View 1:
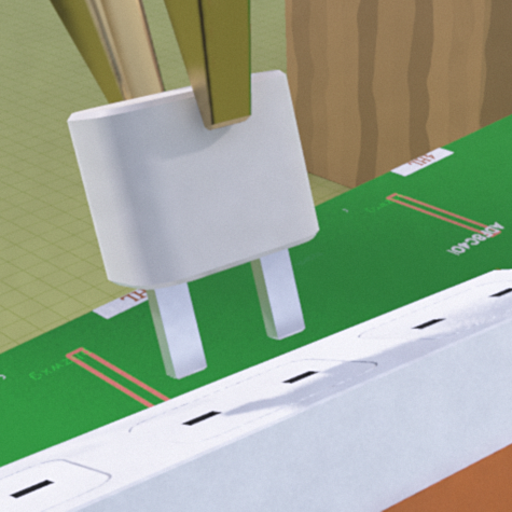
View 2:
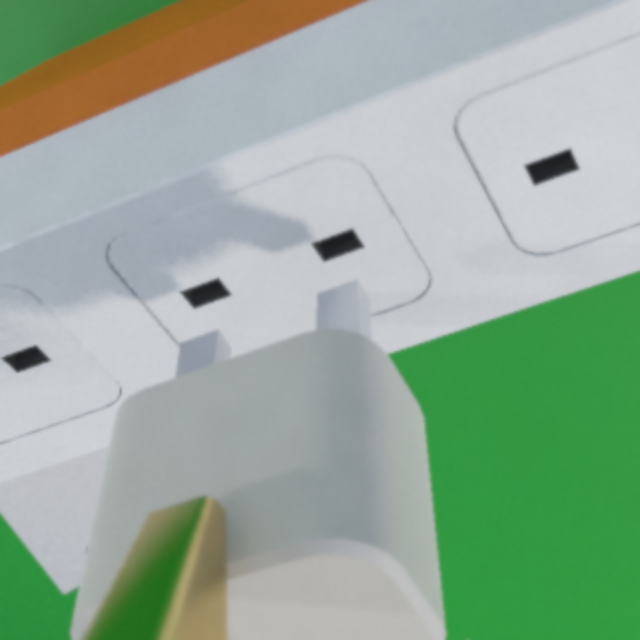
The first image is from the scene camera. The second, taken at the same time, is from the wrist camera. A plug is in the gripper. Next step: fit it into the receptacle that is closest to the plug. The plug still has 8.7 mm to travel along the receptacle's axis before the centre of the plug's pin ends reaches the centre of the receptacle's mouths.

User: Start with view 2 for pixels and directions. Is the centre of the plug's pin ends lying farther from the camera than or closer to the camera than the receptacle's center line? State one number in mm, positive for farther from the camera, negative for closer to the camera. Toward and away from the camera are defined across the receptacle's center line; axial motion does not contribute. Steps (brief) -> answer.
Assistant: View 2: tip at [273, 318], receptacle at [270, 269]
View 1: tip at [238, 353], receptacle at [252, 397]
Let g be the gap along the axis, d the offset away from view 2's camera, and s the offset to the right in view 2
s ≈ 0.2 mm
In view 2 it looks 6.9 mm out along the axis: 0.72 g + 0.69 d = 6.9
In view 1 it looks 8.7 mm out along the axis: 0.98 g + 0.21 d = 8.7
Solving: g = 8.7 mm, d = 0.9 mm
Final answer: 0.9
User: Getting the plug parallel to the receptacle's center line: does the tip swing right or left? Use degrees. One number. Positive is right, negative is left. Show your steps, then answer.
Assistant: Tip at [273, 318]
30 mm back along its center line: [264, 491]
If it were straight, that would be at [277, 507]
The difference has a component of 12.9 px left
At about 8.27 px/mm, that's 12.9 / 8.27 = 1.6 mm
Its back end leans asin(1.6 / 30) = 3° that way, so its tip points right
Final answer: -3
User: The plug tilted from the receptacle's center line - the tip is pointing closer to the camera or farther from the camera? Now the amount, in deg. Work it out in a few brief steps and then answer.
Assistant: Tip at [273, 318]
30 mm back along its center line: [264, 491]
If it were straight, that would be at [277, 507]
The difference has a component of 14.7 px closer to the camera
At about 4.71 px/mm, that's 14.7 / 4.71 = 3.1 mm
Its back end leans asin(3.1 / 30) = 6° that way, so its tip points farther from the camera
Final answer: Farther, 6°
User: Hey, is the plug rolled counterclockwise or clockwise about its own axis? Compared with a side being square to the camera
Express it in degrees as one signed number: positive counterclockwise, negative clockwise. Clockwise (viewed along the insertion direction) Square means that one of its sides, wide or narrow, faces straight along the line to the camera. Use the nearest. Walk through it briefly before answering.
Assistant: Across its tip, its midline runs from [187, 349] to [363, 286]
Square to the camera, that would run from [174, 313] to [372, 323]
So it's rolled about 29° counterclockwise
Final answer: 29
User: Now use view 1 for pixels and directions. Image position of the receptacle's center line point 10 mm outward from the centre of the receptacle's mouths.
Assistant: [237, 346]
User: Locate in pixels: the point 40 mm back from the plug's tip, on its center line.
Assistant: [189, 145]
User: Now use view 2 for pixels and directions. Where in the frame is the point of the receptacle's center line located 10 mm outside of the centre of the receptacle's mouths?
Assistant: [271, 321]
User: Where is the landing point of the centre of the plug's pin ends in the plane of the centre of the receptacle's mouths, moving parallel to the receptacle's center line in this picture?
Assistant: [272, 274]
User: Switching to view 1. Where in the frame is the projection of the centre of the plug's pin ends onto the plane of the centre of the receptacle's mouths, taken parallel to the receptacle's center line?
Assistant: [251, 396]
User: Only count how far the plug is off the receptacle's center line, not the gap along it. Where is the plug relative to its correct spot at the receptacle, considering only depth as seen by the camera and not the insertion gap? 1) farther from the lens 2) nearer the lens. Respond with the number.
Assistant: 1
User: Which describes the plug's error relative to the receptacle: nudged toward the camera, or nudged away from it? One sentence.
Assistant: It's nudged away from the camera.
